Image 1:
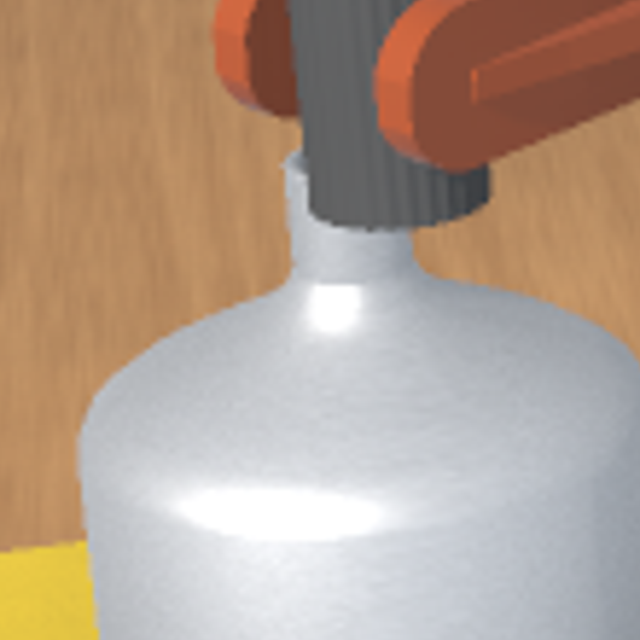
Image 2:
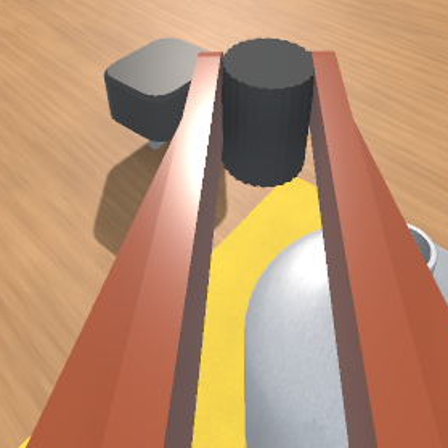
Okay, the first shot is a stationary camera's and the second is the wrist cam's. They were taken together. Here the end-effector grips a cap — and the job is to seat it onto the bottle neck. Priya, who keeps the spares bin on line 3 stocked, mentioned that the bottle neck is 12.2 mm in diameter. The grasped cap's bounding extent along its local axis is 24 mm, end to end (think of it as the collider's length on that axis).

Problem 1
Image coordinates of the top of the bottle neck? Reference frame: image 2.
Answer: (403, 246)
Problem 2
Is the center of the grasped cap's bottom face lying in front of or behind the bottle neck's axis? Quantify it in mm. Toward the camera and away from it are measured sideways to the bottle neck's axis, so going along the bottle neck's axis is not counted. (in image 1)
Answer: 30.6 mm in front
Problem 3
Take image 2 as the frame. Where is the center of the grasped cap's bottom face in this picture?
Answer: (262, 156)
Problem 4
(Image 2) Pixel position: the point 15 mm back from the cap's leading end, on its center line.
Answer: (266, 99)
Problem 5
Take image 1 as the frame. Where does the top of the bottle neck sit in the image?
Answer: (343, 157)
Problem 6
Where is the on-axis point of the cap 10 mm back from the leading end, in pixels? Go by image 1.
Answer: (391, 101)
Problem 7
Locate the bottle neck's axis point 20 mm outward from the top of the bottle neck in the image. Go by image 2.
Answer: (421, 165)
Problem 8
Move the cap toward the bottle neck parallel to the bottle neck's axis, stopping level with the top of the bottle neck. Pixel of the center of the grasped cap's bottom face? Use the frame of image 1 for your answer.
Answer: (406, 263)
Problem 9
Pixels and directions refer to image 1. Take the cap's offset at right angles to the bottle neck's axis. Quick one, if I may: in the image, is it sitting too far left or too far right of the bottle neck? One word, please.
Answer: right
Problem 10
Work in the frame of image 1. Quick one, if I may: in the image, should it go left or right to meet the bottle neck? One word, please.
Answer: left
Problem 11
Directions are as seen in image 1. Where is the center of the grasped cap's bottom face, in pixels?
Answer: (401, 201)
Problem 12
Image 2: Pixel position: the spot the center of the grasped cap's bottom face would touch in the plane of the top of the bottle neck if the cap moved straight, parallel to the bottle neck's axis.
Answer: (262, 179)
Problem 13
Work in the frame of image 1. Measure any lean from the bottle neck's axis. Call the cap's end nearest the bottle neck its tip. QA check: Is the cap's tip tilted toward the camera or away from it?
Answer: The tip is tilted 3° toward the camera.
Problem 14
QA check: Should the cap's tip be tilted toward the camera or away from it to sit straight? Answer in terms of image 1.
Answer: The tip should be tilted 3° away from the camera.
